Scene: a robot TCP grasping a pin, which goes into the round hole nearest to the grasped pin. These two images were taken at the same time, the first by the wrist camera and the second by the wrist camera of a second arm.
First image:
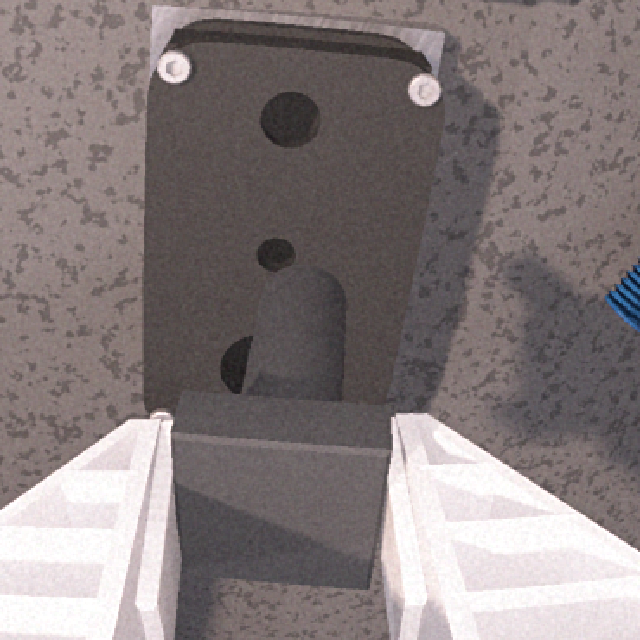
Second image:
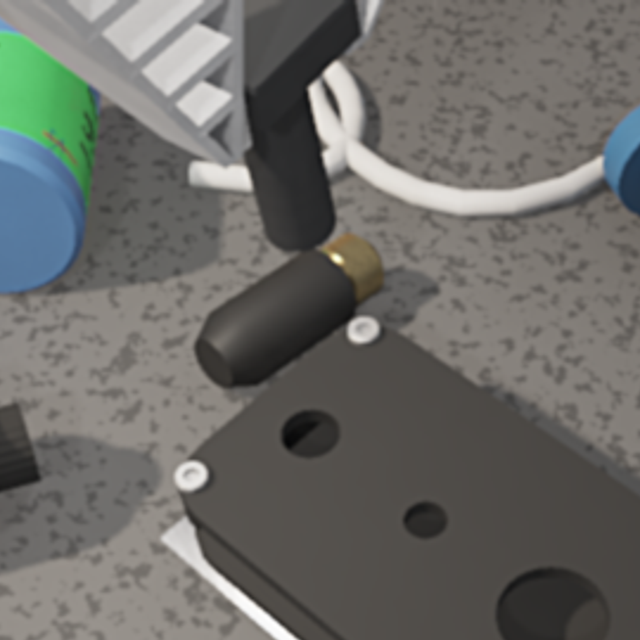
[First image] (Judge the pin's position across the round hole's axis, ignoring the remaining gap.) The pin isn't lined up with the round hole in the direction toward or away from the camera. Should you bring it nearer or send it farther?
Nearer
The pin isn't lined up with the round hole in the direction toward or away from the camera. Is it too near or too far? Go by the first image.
Too far
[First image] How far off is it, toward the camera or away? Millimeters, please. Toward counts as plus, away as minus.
-5.0 mm
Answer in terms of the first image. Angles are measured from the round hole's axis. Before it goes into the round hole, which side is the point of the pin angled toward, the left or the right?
It's angled toward the right.
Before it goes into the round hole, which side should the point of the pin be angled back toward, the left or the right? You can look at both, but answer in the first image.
It should be angled back toward the left.
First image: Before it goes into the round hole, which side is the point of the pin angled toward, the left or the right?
It's angled toward the right.
